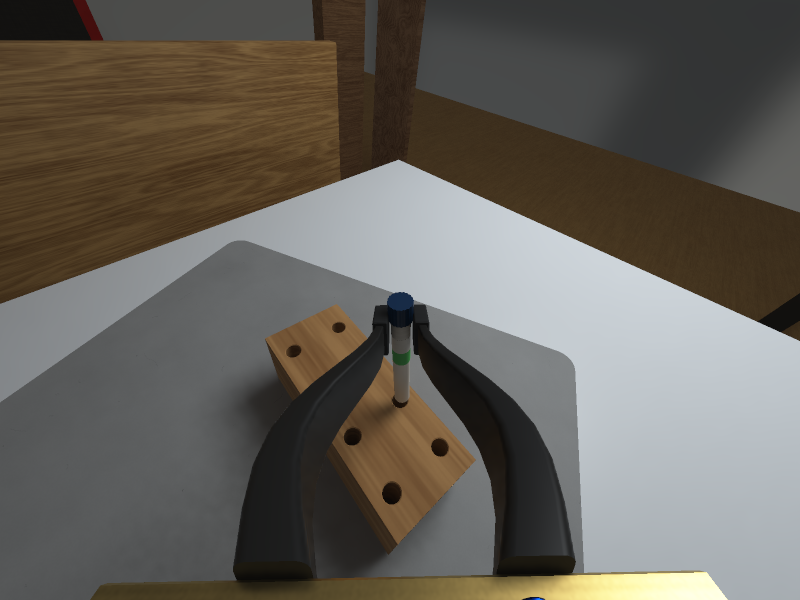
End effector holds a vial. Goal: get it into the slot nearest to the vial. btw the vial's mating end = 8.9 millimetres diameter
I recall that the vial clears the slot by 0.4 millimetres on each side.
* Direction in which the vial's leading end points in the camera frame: [0.01, 0.72, 0.69]
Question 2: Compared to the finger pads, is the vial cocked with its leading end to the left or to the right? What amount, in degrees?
0°
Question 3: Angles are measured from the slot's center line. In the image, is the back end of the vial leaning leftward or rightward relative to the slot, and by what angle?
Leftward, 7°
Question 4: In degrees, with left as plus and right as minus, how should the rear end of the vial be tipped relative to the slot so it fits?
-7°
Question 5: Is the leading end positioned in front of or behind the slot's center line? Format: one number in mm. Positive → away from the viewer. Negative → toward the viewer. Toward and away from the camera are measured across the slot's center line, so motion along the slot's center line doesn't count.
-2
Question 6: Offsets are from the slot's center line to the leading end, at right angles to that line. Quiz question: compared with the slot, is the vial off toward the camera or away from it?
Toward it
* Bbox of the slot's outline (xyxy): [392, 392, 407, 407]
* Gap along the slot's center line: 9 mm
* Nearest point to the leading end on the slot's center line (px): [401, 393]
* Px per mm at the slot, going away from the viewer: 1.5
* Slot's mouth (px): [399, 400]
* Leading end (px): [402, 396]
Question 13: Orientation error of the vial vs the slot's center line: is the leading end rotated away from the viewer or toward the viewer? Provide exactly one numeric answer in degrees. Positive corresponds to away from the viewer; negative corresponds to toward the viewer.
0
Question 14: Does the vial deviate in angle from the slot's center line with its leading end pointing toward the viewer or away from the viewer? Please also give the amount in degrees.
0°
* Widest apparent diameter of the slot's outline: 16 px
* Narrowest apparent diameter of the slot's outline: 14 px
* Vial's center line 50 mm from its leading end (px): [401, 345]
